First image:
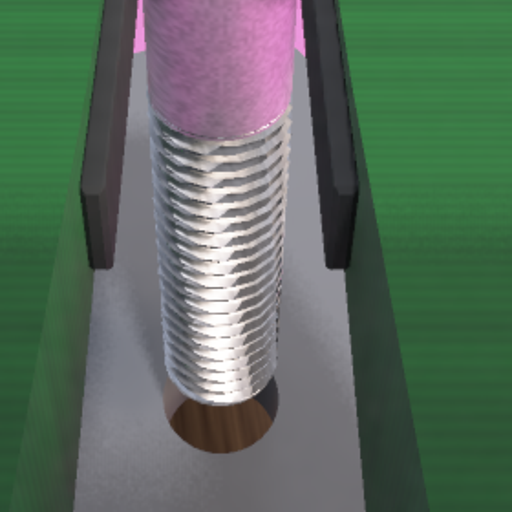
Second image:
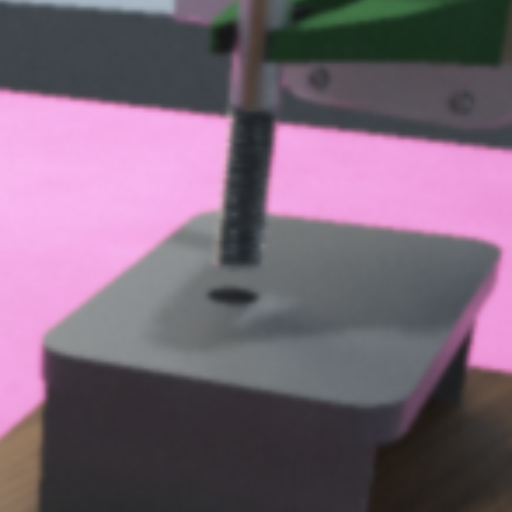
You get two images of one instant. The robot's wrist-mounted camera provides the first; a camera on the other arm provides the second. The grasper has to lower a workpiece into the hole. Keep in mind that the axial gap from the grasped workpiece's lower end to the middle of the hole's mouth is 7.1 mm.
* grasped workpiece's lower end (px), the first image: (220,355)
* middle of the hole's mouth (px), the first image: (220,396)
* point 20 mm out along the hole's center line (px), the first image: (221,262)
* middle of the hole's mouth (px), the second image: (233,296)
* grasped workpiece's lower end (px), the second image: (237,263)
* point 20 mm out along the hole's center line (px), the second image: (243,201)
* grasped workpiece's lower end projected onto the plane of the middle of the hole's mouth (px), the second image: (233,295)
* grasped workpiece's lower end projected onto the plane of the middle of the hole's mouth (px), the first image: (220,398)
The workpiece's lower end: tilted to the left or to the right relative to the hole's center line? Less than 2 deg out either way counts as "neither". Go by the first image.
neither
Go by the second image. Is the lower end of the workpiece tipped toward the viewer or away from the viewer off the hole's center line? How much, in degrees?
0 deg
